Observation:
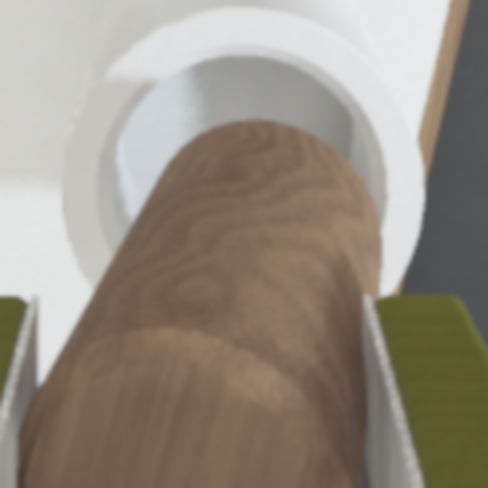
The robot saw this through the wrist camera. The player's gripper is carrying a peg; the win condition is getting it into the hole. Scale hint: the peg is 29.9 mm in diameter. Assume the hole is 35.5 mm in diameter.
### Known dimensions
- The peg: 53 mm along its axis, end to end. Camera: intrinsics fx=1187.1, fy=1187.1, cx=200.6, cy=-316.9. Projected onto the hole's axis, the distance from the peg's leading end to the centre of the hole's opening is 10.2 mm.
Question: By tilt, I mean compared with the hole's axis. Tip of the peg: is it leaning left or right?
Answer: Right.
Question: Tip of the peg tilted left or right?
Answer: Right
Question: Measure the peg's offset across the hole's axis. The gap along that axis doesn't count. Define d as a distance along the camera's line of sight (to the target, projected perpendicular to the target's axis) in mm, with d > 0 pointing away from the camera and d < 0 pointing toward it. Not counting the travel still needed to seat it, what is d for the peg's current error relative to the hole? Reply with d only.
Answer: 1.1
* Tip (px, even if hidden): (265, 232)
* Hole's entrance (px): (242, 190)
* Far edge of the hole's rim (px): (255, 320)
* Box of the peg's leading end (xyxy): [166, 129, 367, 334]
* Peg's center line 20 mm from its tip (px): (238, 315)
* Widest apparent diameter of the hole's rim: 262 px
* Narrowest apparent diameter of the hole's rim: 260 px
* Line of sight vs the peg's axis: 26°
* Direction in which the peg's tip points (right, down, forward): [0.20, 0.00, 0.98]
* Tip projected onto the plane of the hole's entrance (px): (261, 196)
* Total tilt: 11°
